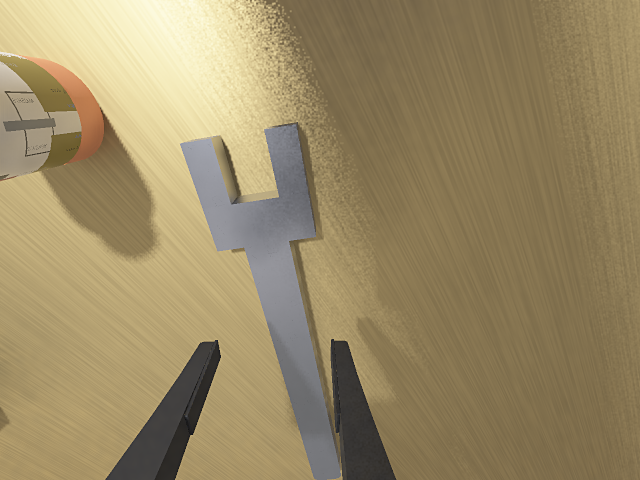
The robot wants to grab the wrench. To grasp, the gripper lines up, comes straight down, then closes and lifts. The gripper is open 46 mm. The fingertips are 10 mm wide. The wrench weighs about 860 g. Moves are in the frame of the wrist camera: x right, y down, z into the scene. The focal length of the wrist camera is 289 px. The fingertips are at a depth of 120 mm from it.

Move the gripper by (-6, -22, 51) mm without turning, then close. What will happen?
It swings in the fingers, since they grip too far from its center of mass.
